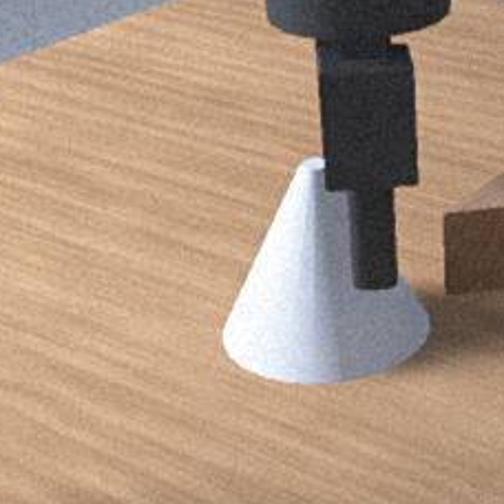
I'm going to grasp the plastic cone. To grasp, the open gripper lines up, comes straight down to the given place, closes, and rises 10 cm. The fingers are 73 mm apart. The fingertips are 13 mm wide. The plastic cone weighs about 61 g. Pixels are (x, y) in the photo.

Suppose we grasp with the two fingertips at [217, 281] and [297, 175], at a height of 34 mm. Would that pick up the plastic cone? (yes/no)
no
